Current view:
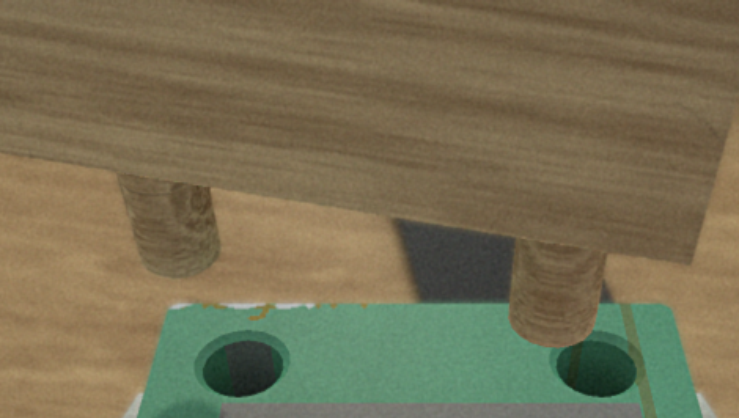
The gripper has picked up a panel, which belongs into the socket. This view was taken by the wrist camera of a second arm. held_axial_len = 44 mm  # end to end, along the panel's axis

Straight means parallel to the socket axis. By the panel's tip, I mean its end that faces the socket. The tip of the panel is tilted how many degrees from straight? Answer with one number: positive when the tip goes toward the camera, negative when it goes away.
-2°
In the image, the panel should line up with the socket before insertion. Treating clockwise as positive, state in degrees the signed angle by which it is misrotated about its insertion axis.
+14°
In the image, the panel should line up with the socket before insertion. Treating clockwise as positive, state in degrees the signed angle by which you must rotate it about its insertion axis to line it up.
-14°
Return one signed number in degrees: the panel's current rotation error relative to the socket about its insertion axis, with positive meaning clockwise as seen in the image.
14
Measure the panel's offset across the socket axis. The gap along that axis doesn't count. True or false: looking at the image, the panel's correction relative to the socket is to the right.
True
